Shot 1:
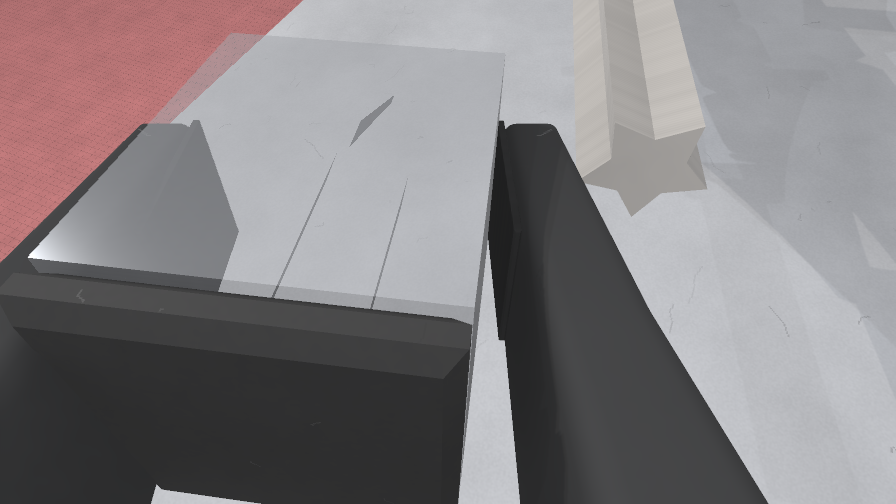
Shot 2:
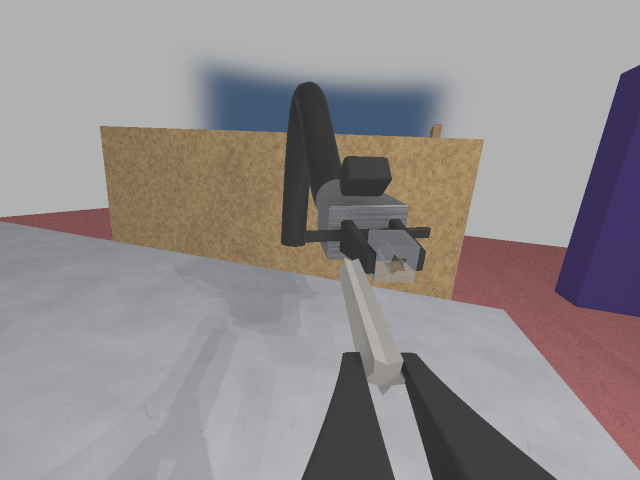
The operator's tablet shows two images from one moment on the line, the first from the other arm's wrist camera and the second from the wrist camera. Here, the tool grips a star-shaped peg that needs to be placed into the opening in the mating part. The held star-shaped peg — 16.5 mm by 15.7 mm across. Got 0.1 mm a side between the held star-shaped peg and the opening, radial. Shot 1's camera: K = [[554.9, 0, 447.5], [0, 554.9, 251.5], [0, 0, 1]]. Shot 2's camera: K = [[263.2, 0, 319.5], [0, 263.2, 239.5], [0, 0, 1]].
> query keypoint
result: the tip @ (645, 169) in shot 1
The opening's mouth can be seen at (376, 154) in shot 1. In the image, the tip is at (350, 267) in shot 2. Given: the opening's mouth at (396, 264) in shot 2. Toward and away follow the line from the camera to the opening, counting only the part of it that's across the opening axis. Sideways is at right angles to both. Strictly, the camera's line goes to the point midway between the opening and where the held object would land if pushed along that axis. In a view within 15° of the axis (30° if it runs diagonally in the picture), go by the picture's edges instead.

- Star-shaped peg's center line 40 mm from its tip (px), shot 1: (624, 12)
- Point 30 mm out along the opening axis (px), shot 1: (416, 45)
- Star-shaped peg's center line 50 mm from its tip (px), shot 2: (362, 304)
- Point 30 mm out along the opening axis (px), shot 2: (410, 287)
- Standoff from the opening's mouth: 3.2 mm
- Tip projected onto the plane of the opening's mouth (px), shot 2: (349, 265)
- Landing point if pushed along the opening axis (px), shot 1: (649, 186)

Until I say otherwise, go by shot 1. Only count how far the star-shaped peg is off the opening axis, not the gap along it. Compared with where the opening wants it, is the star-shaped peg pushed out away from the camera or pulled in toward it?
Pushed out

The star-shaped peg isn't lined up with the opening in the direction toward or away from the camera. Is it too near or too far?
Too far

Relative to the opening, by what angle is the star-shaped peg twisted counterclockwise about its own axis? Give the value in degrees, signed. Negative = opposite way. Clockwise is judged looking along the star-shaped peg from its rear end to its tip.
15

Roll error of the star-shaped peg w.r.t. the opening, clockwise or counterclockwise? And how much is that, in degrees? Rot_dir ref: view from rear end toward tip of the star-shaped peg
Counterclockwise, 15°

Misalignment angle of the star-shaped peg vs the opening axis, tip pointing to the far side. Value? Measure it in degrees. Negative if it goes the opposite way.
5

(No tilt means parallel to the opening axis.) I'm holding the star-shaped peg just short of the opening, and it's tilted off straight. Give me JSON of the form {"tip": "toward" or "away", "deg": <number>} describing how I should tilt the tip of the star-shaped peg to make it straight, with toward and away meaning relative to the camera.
{"tip": "toward", "deg": 5}
